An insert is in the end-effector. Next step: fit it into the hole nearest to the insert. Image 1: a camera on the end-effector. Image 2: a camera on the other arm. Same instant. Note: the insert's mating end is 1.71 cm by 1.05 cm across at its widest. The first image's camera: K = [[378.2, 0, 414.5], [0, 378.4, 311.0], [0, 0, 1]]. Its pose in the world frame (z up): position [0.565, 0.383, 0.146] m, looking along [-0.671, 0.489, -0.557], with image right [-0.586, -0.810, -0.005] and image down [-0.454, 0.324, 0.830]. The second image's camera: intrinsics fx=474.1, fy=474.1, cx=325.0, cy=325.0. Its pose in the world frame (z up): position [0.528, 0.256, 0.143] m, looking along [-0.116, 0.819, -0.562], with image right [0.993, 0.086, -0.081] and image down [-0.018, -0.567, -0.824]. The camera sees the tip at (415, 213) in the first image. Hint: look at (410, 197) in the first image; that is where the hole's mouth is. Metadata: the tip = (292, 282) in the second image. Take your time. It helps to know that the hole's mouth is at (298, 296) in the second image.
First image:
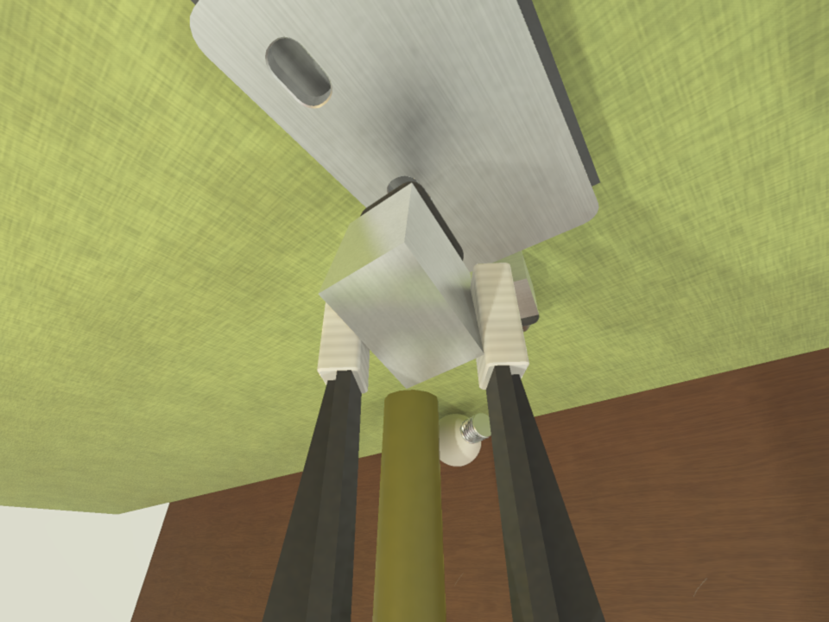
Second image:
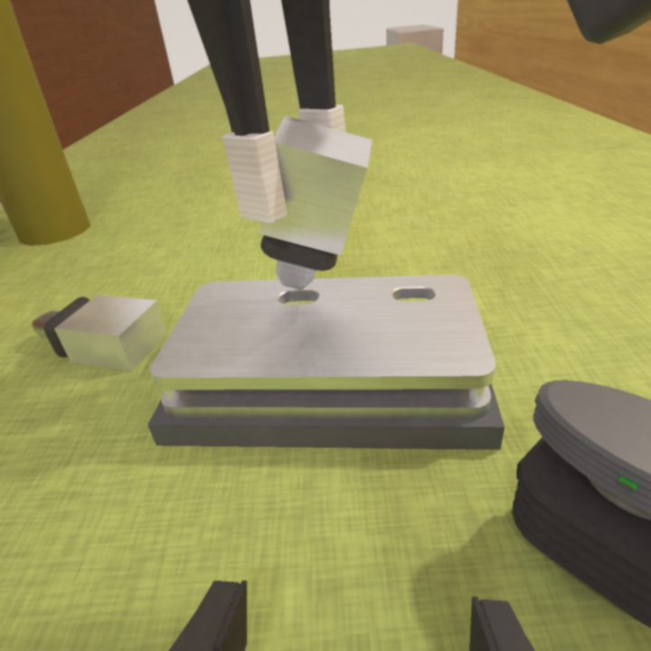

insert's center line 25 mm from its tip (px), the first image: (412, 242)
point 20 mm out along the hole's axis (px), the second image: (293, 257)

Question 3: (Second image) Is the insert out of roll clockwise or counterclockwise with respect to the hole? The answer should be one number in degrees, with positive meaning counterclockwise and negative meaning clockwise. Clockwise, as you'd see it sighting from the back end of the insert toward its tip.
-2.3
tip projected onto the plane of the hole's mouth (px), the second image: (294, 298)

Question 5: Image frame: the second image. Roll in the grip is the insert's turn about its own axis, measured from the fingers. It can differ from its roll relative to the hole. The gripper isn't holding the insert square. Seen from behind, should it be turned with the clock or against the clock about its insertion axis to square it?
It should be turned with the clock.

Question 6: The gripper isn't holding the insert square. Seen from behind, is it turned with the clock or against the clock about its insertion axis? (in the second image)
It's turned against the clock.
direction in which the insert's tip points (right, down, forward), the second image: [-0.21, 0.67, 0.71]
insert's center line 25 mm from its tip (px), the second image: (302, 237)

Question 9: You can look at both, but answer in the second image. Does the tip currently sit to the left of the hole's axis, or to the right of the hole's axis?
left

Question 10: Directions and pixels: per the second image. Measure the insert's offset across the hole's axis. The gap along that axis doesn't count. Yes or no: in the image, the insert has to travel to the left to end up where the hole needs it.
No

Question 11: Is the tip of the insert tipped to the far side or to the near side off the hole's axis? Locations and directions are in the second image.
far side

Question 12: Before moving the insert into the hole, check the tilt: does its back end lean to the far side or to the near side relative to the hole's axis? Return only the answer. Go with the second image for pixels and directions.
near side

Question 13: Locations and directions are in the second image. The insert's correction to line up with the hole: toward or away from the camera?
Away

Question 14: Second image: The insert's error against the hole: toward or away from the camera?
Toward

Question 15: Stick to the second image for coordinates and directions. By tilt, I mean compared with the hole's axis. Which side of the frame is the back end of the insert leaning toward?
Right

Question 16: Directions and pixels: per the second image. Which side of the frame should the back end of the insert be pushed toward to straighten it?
Left
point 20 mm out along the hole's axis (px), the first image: (409, 235)
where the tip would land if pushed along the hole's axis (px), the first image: (415, 198)

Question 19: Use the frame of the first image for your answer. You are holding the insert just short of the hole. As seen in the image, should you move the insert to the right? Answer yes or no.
No

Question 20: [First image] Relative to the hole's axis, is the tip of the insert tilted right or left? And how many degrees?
1.9° right

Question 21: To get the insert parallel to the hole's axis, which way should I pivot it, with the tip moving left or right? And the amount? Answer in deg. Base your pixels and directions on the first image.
1.9° left
